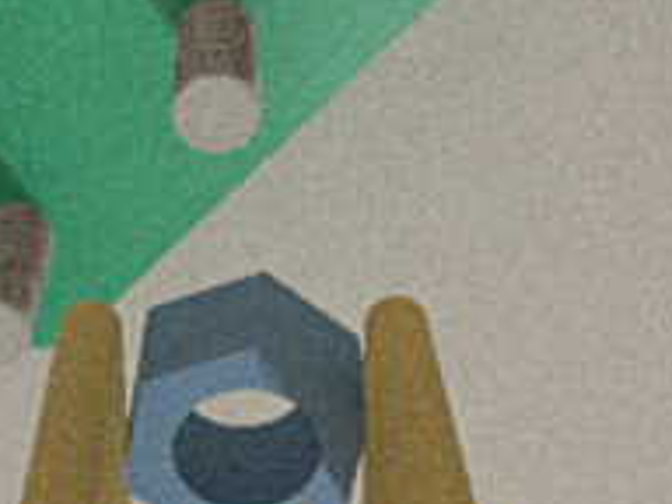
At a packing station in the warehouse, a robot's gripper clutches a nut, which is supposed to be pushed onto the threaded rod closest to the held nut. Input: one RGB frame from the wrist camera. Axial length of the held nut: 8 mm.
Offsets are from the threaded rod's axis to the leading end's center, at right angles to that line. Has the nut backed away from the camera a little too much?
No
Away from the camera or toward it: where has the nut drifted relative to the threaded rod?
Toward it
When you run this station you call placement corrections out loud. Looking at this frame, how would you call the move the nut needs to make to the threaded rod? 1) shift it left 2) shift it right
1
